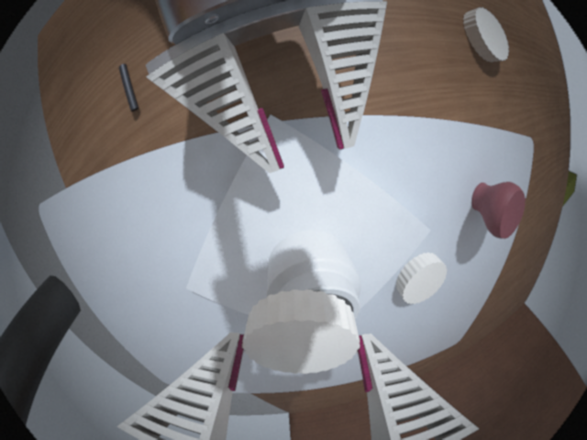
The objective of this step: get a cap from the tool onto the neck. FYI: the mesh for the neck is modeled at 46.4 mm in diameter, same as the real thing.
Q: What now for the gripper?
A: Tilt the cap's back end 5° right, pivoting on its leading end. Shift the cap 10 mm right and 5 mm to the far side. Then guide it straight on.
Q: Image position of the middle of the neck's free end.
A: (319, 317)
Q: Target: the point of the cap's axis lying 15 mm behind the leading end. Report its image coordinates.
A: (301, 350)
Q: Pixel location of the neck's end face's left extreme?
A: (279, 323)
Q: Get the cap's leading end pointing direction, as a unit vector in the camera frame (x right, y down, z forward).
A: [0.02, -0.44, 0.90]
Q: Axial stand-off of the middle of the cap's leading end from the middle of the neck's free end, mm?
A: 7 mm
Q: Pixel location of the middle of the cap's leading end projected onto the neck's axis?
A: (321, 328)
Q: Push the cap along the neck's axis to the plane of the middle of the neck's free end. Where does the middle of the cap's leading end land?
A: (299, 315)
